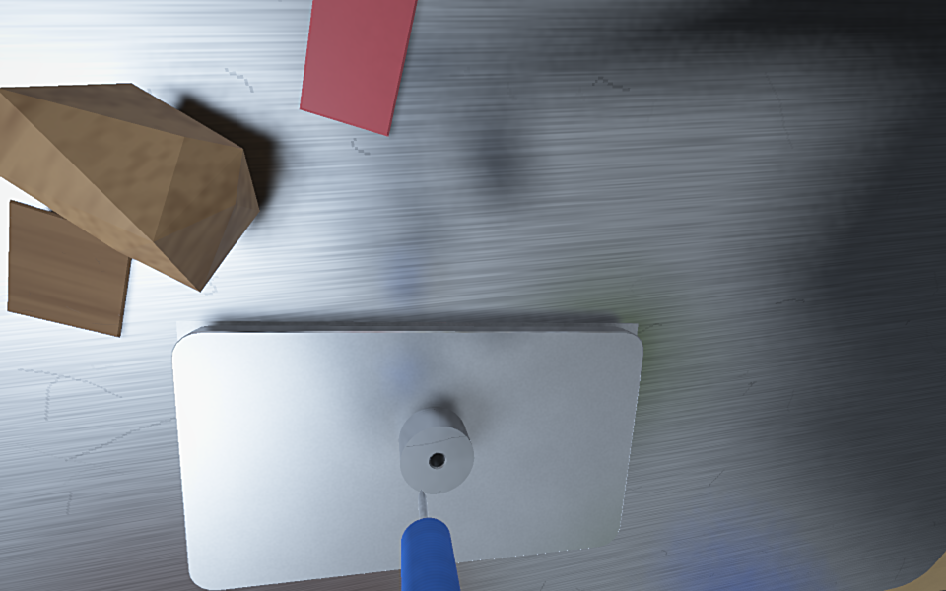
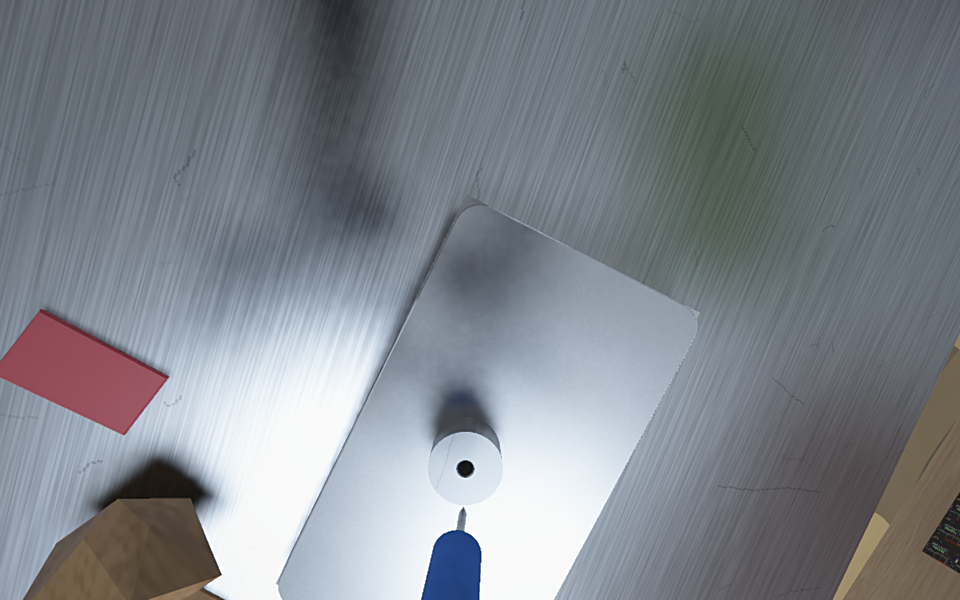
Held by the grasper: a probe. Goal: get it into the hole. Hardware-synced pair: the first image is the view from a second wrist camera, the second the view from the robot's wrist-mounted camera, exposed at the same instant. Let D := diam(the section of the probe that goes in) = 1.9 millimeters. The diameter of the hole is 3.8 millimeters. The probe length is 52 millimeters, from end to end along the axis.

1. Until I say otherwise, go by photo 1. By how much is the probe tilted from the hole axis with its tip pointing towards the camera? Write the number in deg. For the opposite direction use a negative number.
-3

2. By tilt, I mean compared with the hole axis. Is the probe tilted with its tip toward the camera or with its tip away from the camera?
It's tilted 3° with its tip away from the camera.

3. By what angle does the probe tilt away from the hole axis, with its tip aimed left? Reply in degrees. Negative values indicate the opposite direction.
-1

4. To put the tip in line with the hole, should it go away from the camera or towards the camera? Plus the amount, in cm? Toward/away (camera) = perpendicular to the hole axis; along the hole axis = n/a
0.12 cm towards

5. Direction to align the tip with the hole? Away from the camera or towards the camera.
towards
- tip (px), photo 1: (421, 489)
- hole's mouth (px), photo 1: (437, 460)
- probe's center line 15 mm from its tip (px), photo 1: (425, 538)
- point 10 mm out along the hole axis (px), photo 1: (443, 486)
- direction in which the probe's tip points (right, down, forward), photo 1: [-0.17, -0.15, 0.97]
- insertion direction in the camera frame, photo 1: [-0.19, -0.19, 0.96]
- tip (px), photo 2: (463, 506)
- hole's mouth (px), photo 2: (465, 468)
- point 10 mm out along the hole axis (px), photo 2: (464, 490)
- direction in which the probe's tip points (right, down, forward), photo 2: [0.05, -0.07, 1.00]
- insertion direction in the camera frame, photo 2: [0.00, -0.06, 1.00]
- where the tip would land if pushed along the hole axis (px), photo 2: (464, 489)
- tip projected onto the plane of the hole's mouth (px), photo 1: (418, 469)
